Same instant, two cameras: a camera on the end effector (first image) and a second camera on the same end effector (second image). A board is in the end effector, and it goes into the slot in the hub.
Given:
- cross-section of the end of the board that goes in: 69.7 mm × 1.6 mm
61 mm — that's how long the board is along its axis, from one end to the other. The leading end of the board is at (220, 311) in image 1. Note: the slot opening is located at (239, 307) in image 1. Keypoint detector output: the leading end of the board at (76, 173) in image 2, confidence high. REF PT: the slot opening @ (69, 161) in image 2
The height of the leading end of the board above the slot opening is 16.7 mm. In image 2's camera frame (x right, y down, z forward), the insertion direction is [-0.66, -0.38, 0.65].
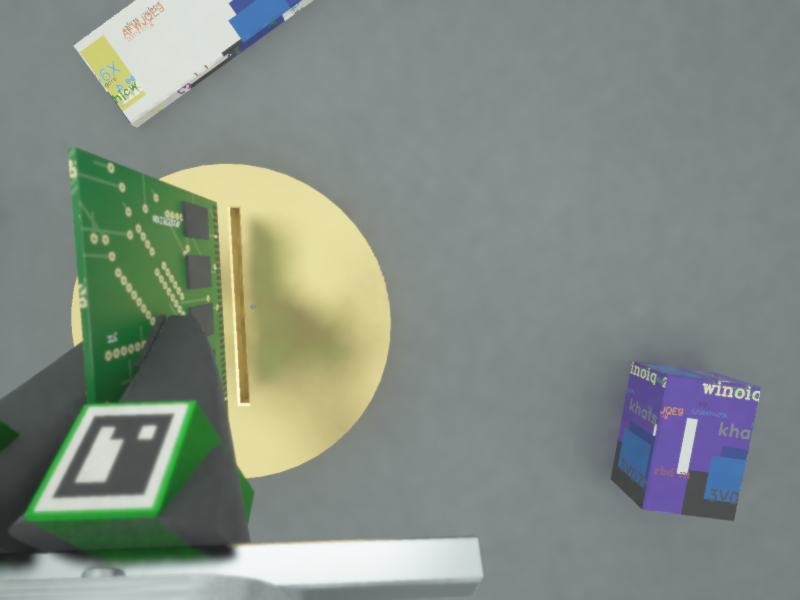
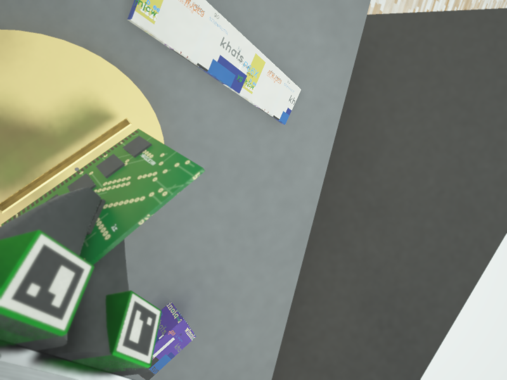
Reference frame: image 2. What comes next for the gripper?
It's lined up and straight, so slide it straight in.

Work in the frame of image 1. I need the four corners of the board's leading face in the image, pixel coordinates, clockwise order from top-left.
(212, 206), (217, 206), (228, 413), (223, 413)

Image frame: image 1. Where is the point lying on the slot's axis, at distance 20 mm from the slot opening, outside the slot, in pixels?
(216, 312)

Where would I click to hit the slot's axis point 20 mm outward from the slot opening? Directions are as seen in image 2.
(78, 175)

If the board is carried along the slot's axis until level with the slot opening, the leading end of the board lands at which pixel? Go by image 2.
(69, 161)

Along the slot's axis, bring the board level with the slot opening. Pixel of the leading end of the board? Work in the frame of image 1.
(239, 307)

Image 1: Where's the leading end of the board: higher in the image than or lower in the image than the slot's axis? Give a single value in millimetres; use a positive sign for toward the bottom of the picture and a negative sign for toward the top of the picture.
0.0
